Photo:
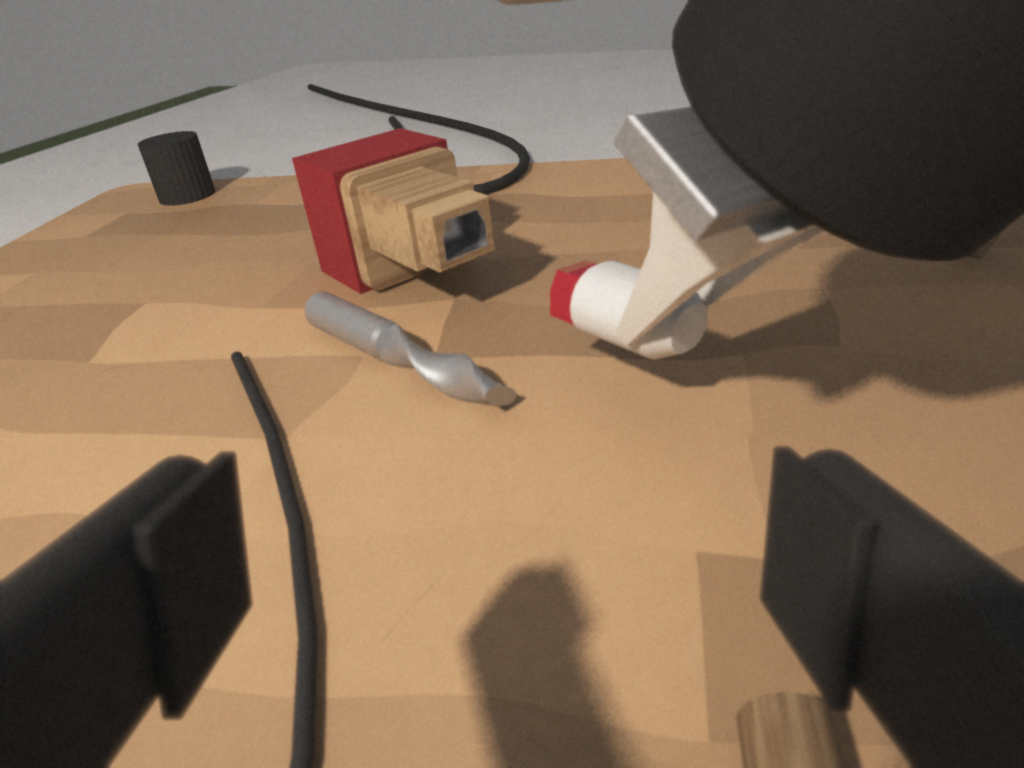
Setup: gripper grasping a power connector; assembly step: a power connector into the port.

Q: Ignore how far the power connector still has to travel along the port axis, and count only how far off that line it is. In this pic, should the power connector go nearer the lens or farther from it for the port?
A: Nearer
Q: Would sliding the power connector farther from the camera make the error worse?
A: Yes
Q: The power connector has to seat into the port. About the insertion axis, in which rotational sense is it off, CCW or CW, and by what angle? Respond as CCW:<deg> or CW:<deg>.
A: CW:7
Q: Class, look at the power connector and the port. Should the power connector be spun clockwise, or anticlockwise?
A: anticlockwise
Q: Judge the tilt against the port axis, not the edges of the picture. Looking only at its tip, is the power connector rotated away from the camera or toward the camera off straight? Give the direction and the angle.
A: Toward the camera, 3°
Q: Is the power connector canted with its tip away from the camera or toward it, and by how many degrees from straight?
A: Tip toward the camera, 3°
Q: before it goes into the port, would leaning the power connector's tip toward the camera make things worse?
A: yes
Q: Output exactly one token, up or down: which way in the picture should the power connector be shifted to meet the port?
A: up
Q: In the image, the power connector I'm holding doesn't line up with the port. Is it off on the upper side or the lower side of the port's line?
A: lower
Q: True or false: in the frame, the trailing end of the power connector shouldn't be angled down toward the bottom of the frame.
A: False
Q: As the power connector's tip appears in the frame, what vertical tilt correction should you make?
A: Tip tilted up
